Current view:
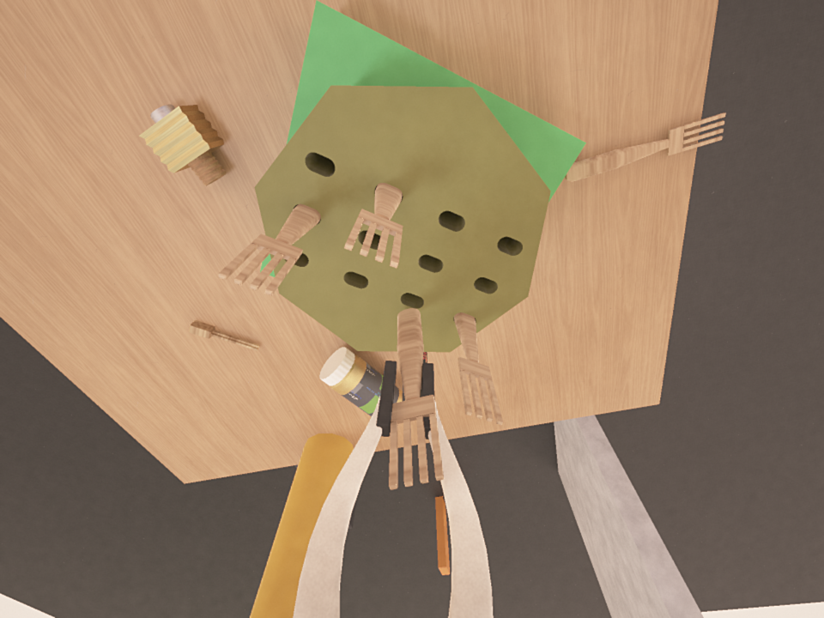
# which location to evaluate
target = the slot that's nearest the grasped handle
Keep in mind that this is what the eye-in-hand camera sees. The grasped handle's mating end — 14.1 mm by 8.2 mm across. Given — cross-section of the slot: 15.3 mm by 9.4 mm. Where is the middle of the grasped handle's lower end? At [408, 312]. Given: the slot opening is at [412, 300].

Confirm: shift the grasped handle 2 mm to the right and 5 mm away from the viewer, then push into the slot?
Not yet. That move goes the wrong way. Swing the grasped handle's tail end 2.5° to the left and 3.5° away from the viewer, pivoting on its leading end. Twist it 37.6° clockwise, as seen from its tail end. Shift the grasped handle 2 mm to the right and 5 mm toward the viewer. Then slide it straight in.

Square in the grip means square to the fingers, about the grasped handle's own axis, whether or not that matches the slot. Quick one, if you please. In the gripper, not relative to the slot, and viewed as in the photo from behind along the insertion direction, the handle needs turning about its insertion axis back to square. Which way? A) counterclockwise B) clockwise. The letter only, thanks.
B

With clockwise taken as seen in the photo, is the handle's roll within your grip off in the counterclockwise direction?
Yes

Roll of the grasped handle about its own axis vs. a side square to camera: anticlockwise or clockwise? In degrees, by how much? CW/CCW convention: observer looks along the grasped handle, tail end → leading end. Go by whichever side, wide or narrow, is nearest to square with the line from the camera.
12.9° anticlockwise

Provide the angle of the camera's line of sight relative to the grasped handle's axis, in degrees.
29.9

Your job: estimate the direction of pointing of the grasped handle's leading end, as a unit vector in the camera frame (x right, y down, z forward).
[-0.04, -0.48, 0.87]

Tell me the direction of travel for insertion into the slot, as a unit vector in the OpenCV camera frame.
[0.01, -0.53, 0.85]

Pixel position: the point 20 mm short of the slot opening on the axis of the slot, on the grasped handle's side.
[411, 318]

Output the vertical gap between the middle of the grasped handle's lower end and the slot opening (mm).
5

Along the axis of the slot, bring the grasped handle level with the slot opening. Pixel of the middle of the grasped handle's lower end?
[409, 307]

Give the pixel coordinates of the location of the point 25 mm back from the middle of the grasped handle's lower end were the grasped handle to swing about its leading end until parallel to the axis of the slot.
[407, 336]
